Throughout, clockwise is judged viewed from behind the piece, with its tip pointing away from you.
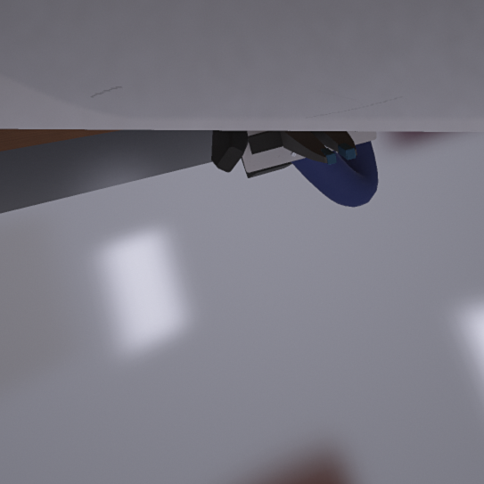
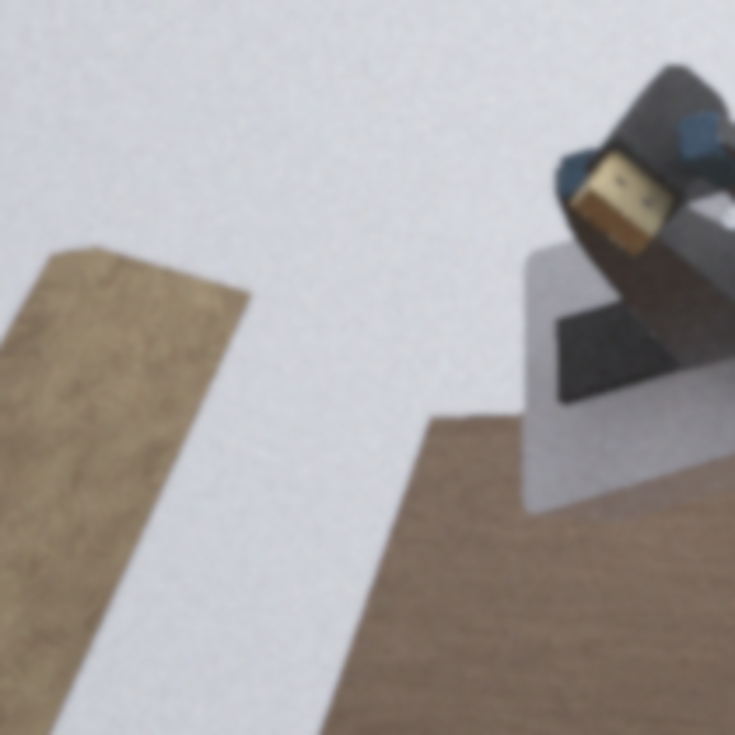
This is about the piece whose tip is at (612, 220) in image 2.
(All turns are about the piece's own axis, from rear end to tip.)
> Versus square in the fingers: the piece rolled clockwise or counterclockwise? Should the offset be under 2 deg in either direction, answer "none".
clockwise
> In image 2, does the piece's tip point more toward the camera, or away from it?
toward
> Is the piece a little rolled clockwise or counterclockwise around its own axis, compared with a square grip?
clockwise
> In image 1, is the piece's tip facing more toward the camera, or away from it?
away
